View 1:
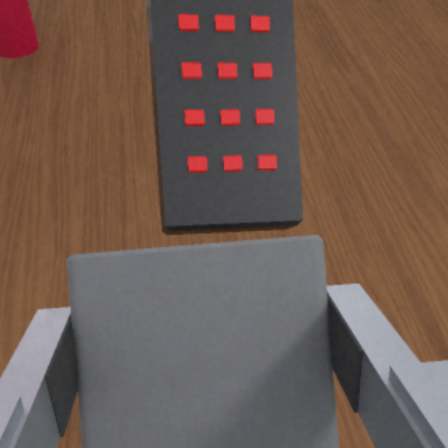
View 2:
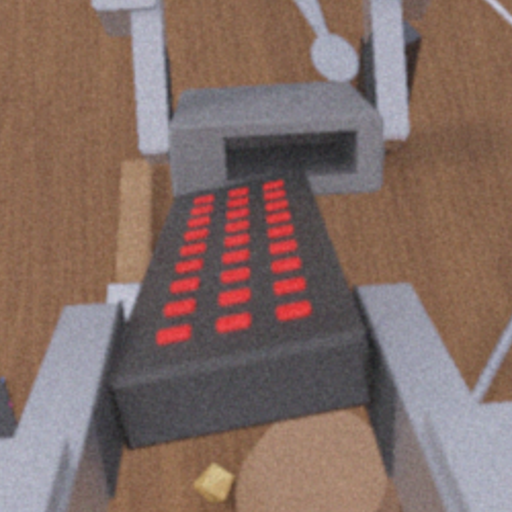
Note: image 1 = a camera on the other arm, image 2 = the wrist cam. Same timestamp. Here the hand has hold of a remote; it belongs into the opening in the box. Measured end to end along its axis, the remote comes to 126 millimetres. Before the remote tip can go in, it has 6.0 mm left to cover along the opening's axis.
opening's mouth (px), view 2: [291, 155]
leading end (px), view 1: [231, 230]
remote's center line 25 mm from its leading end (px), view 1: [225, 139]
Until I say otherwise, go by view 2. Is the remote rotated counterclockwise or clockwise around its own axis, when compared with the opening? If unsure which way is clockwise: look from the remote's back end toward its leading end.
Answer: counterclockwise
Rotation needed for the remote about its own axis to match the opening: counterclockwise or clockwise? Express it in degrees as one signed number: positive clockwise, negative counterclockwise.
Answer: 9
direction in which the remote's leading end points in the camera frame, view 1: [0.06, 1.00, 0.08]
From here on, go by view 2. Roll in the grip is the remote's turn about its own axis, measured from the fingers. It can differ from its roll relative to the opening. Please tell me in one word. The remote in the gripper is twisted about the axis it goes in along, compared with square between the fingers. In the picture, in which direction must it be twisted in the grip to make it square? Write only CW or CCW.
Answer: CW
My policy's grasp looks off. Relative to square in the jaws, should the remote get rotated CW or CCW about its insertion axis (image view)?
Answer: CW
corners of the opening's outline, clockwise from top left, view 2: [223, 137], [357, 129], [357, 173], [226, 181]
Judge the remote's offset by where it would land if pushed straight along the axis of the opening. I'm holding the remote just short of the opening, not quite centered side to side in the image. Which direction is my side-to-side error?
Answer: Leftward.
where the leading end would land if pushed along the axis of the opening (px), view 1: [232, 251]
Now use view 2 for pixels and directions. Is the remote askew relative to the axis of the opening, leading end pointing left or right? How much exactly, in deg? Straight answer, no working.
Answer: right, 1°
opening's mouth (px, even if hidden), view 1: [179, 250]
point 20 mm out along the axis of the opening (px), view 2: [296, 172]
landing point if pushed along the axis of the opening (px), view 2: [243, 196]
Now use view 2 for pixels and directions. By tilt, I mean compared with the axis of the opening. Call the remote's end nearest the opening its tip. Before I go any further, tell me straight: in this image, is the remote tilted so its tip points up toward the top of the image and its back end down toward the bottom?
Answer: No
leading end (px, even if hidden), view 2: [243, 202]
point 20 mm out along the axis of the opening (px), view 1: [172, 173]
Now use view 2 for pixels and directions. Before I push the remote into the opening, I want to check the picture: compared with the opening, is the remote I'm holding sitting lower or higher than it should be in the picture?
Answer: lower
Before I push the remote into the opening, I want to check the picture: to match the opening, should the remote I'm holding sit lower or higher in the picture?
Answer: higher
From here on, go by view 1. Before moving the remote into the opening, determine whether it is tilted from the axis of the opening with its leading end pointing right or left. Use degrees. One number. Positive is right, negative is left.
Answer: -1
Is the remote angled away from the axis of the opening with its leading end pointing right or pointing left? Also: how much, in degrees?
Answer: left, 1°
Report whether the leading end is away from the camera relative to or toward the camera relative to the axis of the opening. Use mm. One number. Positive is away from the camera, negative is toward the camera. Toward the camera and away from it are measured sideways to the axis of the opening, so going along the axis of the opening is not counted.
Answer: 11.7
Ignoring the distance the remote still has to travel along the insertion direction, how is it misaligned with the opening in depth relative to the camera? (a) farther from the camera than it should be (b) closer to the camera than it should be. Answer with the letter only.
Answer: a
